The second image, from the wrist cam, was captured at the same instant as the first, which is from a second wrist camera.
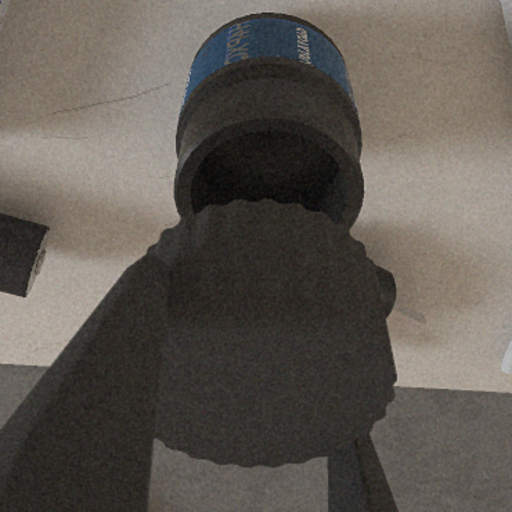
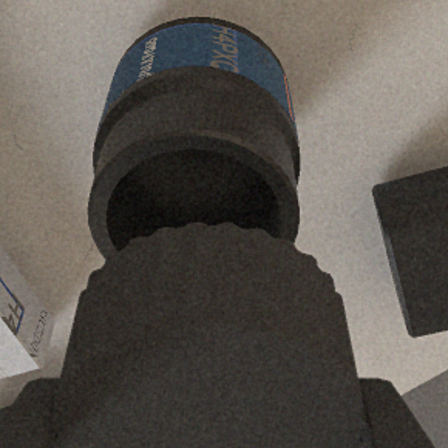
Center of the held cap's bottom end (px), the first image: [257, 294]
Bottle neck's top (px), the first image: [268, 198]
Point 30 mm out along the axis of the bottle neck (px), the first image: [268, 312]
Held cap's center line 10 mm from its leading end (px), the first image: [257, 339]
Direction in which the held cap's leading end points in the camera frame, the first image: [0.00, -0.58, 0.81]
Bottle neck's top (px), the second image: [193, 224]
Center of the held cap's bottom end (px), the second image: [210, 328]
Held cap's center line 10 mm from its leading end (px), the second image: [210, 378]
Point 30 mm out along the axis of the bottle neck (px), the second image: [186, 352]
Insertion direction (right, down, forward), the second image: [0.00, -0.58, 0.81]
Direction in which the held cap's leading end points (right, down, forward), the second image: [0.00, -0.58, 0.81]
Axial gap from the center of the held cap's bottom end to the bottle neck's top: 20 mm
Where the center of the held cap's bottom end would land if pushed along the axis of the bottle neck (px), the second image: [212, 247]
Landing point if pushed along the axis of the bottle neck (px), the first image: [259, 222]

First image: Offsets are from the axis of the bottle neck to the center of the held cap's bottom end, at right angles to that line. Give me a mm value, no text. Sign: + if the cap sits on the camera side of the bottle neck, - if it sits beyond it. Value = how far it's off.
-6

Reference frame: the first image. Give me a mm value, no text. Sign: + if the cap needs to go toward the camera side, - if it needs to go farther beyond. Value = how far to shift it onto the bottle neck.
6

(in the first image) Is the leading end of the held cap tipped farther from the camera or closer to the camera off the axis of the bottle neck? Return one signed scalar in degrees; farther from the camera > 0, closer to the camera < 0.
0
